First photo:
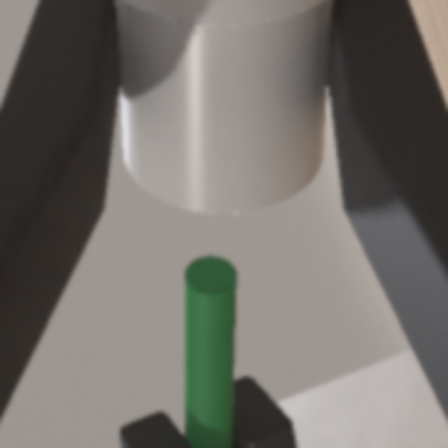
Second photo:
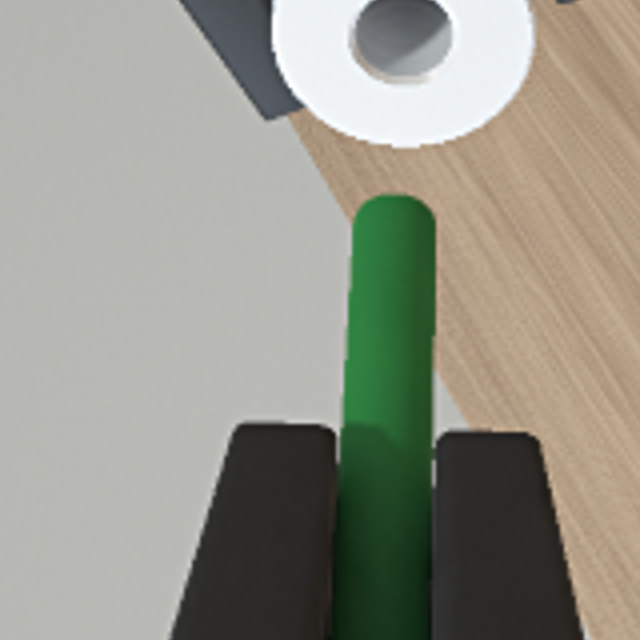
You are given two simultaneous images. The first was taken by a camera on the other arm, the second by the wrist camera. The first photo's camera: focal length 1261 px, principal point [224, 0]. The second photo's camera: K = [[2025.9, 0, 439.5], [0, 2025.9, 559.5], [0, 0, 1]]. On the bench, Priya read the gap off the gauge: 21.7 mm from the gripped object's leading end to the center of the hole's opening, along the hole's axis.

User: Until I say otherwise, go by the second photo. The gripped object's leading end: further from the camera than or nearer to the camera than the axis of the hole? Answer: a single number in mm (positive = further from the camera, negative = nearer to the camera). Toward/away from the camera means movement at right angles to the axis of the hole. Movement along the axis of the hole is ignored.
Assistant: 3.2
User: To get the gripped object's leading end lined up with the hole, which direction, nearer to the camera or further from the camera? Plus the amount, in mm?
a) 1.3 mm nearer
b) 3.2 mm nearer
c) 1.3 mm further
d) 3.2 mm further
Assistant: b
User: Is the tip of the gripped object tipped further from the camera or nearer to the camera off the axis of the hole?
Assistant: nearer
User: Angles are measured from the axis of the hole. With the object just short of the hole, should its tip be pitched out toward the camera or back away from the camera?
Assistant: Back away from the camera
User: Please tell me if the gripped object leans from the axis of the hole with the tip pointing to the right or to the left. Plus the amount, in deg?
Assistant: 0.0°
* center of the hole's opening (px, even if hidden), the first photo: [224, 149]
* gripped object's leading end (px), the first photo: [210, 272]
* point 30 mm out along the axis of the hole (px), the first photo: [224, 337]
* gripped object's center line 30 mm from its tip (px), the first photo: [208, 428]
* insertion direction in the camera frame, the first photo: [0.00, -0.85, -0.53]
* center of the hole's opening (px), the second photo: [404, 38]
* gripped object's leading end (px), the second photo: [395, 223]
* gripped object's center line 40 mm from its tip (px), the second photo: [380, 610]
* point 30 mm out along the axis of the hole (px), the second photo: [396, 256]
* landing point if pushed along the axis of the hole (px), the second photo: [400, 70]
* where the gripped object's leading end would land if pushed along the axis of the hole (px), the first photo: [209, 134]
